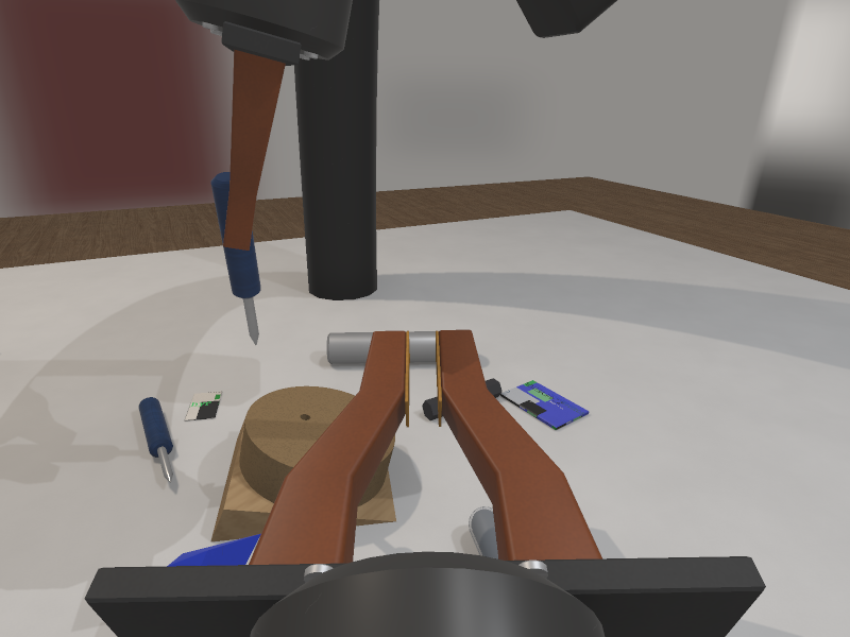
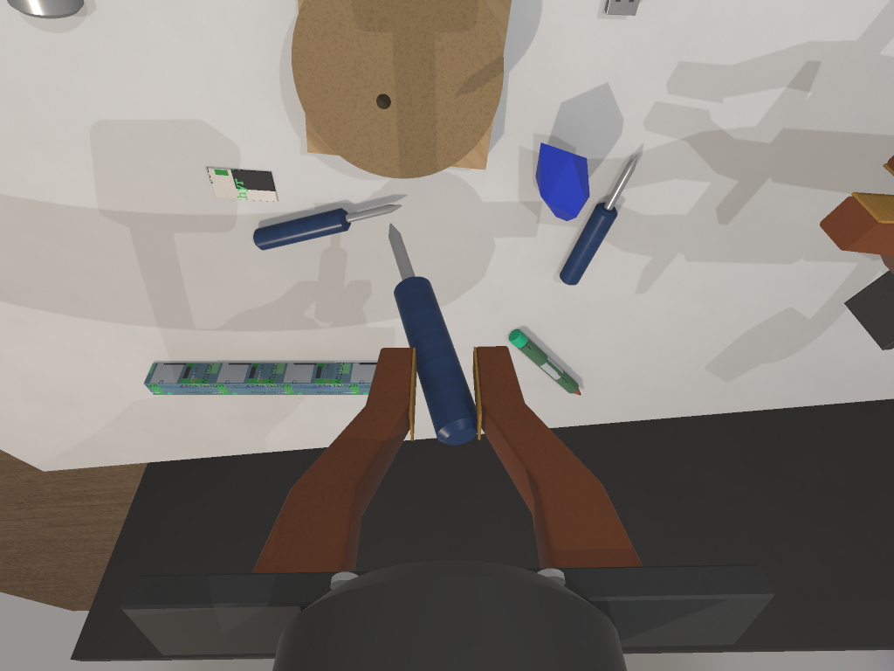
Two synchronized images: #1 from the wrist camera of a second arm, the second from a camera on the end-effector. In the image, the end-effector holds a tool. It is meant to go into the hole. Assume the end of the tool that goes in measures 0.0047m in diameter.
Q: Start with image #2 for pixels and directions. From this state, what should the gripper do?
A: Swing the tool's tail end 19° to the left and 9° nearer to the camera, pivoting on its leading end. Shift the tool 12.4 mm to the left and 29.5 mm nearer to the camera. Then guide it straight in.
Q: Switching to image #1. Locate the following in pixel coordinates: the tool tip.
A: (256, 344)
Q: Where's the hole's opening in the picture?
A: (305, 417)
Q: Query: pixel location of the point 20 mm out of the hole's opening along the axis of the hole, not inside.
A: (311, 386)
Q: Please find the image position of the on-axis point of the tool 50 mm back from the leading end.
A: (241, 261)
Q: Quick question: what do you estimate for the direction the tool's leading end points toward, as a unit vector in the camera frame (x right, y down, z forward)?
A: [-0.07, 0.77, 0.64]
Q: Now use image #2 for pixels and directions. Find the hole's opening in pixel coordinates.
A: (383, 101)
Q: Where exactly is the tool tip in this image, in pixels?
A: (390, 223)
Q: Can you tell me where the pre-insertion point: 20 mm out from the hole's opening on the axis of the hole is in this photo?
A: (379, 116)
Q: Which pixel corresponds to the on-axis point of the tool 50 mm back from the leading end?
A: (424, 325)
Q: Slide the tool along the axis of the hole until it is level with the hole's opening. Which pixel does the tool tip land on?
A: (397, 178)
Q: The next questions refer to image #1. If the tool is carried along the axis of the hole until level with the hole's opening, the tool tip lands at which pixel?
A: (245, 417)
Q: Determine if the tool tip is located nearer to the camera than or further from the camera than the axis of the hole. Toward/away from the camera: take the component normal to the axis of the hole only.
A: nearer
